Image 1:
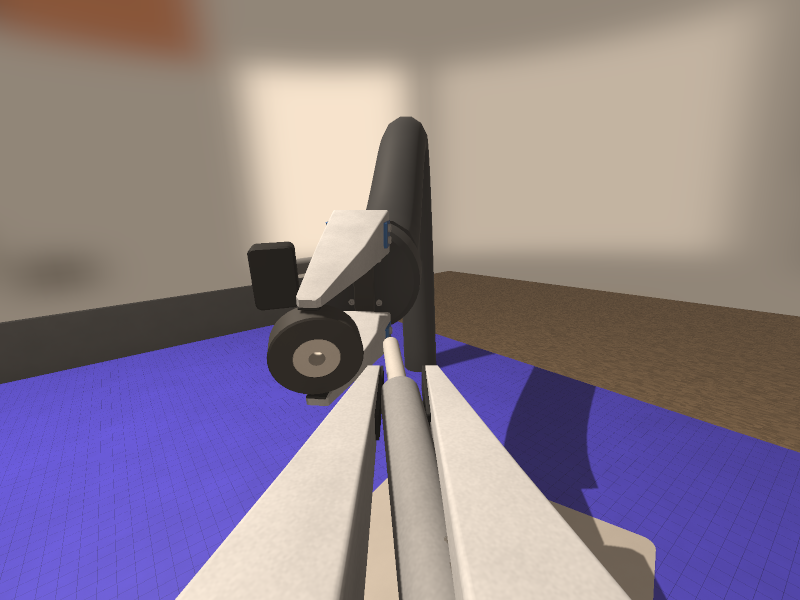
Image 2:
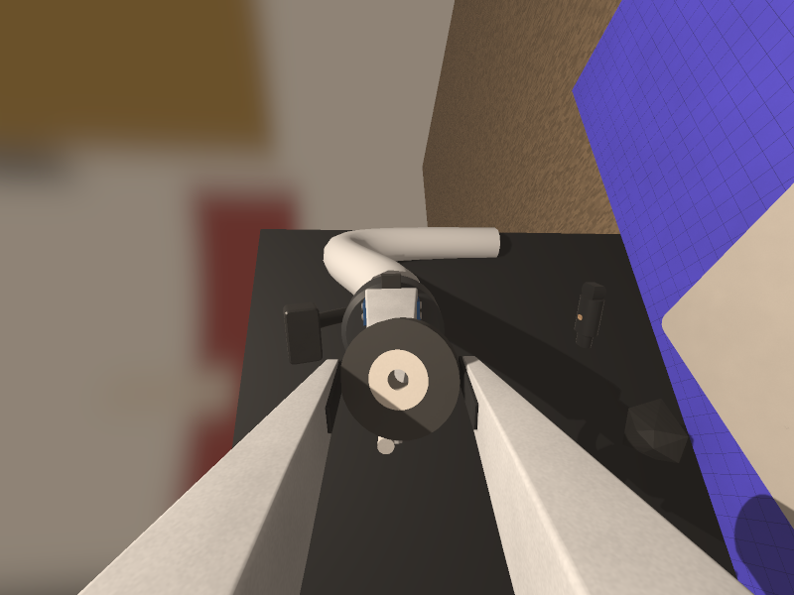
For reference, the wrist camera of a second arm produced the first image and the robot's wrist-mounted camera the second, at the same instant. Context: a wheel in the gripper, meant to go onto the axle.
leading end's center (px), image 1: [316, 359]
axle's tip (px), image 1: [390, 344]
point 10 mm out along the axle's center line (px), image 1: [389, 334]
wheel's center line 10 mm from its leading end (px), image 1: [315, 346]
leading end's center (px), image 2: [403, 372]
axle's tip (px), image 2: [385, 446]
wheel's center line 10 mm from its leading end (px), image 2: [399, 378]
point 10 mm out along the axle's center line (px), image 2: [385, 460]
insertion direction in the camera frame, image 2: [0.00, -0.14, 0.99]
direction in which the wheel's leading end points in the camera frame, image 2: [0.18, 0.00, 0.98]
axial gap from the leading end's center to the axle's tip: 5.2 mm
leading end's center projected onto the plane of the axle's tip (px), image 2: [403, 368]
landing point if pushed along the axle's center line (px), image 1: [315, 364]
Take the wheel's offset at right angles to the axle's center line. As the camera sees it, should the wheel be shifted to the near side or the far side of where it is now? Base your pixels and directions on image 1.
the near side
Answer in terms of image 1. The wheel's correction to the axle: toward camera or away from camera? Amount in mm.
Toward camera, 10.4 mm.
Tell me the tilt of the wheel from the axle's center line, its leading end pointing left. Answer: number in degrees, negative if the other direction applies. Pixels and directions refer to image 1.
-9
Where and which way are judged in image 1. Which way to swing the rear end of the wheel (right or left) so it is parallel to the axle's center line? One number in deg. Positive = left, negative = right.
-9
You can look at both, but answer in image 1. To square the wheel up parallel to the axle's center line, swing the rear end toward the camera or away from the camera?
away
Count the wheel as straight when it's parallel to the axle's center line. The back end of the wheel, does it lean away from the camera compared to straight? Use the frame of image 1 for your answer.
No
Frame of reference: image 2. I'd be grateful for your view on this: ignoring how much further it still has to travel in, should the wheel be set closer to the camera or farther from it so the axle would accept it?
farther
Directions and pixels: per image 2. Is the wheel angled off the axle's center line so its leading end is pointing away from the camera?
yes
